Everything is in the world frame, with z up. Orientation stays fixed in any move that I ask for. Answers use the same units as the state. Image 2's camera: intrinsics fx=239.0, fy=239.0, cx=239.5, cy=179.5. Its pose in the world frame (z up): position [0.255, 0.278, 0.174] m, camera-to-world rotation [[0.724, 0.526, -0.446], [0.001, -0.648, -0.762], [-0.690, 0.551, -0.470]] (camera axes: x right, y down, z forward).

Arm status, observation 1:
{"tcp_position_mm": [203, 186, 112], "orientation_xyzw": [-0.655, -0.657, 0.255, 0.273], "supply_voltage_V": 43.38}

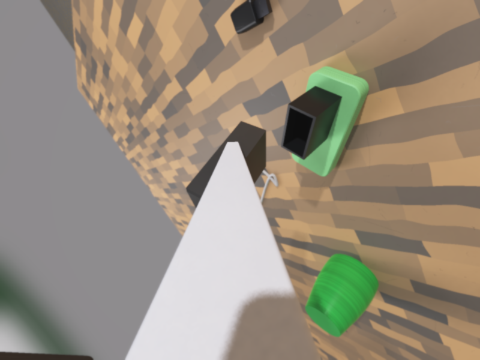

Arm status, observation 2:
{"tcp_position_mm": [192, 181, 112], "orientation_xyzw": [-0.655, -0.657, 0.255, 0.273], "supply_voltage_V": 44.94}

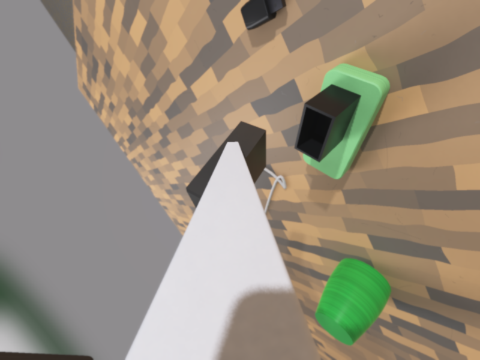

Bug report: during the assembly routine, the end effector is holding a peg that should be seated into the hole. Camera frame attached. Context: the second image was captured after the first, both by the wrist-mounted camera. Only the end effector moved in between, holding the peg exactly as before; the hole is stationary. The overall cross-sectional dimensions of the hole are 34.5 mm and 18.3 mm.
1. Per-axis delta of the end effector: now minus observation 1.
[-11, -5, 0]
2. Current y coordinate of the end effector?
181
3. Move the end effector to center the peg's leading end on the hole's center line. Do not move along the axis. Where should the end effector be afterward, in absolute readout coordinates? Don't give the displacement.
[206, 171, 112]
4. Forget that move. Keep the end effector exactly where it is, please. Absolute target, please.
[192, 181, 112]
